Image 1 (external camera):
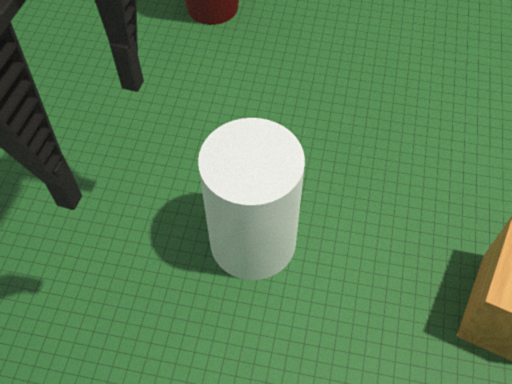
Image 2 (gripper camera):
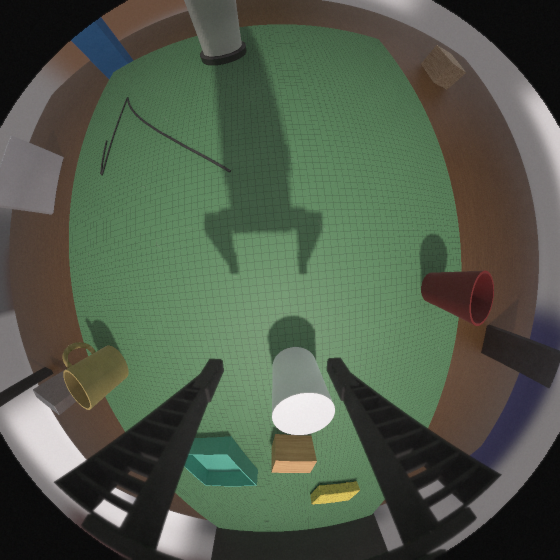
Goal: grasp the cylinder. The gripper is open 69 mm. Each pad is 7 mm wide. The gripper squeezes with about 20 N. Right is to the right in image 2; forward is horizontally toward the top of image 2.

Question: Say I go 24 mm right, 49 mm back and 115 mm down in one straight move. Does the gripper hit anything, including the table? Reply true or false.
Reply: false
